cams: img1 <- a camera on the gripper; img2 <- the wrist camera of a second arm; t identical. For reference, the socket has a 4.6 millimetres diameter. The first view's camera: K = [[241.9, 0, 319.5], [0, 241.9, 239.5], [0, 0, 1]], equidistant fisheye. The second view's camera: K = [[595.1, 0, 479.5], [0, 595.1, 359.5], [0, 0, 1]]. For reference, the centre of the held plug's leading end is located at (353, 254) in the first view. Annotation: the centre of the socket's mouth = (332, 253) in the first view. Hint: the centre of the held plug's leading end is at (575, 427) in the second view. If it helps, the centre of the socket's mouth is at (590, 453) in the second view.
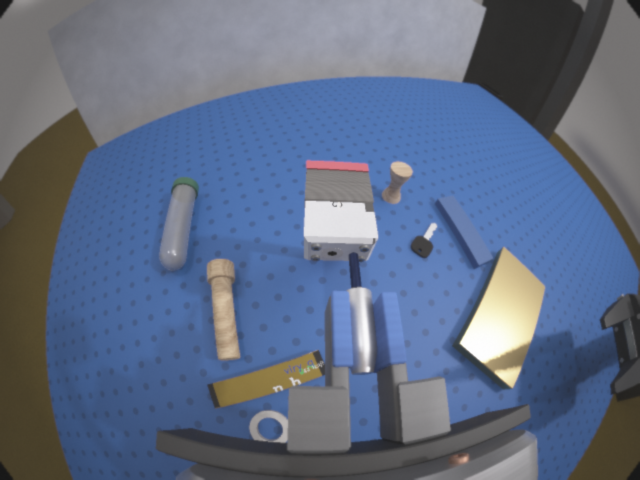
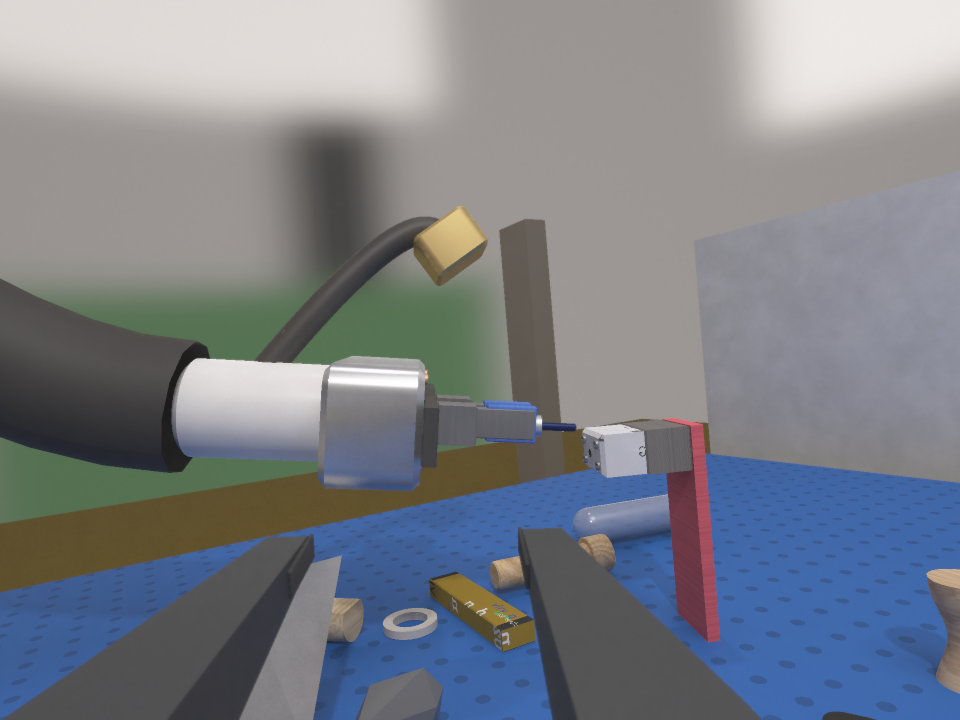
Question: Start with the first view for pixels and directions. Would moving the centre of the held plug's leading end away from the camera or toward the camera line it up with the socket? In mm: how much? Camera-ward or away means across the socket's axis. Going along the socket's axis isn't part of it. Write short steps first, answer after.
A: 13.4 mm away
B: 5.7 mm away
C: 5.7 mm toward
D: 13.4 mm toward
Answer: The first view: tip at (353, 254), socket at (332, 253)
The second view: tip at (575, 427), socket at (590, 453)
Let g be the gap along the axis, d the offset away from the first view's camera, and s the offset to the right in the first view
s ≈ 9.0 mm
In the first view it looks 0.5 mm out along the axis: 0.88 g + 0.48 d - 0.02 s = 0.5
In the second view it looks -13.1 mm across the axis (down is positive): 1.0 d + 0.03 s = -13.1
Solving: g = 8.1 mm, d = -13.4 mm
Answer: A
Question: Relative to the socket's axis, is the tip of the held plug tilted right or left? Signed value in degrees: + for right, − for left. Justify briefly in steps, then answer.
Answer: Tip at (353, 254)
30 mm back along its center line: (359, 325)
If it were straight, that would be at (357, 328)
The difference has a component of 1.6 px right
At about 2.91 px/mm, that's 1.6 / 2.91 = 0.5 mm
Its rear end leans asin(0.5 / 30) = 1° that way, so its tip points left
Answer: -1
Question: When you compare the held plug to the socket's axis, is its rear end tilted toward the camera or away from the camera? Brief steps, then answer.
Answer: If it were straight, the held plug would be seen about 62° from end-on
It's seen about 54° from end-on
Its rear end leans 62 - 54 = 8° toward the camera, so its tip points away from the camera
Answer: Toward
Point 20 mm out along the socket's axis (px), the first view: (333, 294)
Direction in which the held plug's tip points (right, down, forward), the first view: [0.00, -0.77, 0.64]
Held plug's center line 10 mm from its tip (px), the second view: (555, 426)
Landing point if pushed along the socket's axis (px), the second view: (591, 426)
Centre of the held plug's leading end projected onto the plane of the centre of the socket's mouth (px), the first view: (351, 237)
